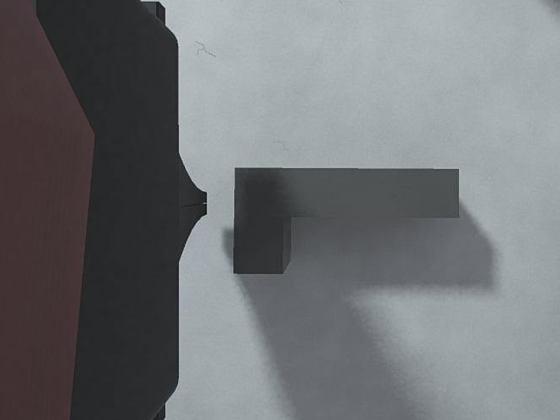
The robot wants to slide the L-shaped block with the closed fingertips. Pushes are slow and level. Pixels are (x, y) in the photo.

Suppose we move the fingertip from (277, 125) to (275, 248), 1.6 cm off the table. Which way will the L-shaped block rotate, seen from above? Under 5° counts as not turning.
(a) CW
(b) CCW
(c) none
b
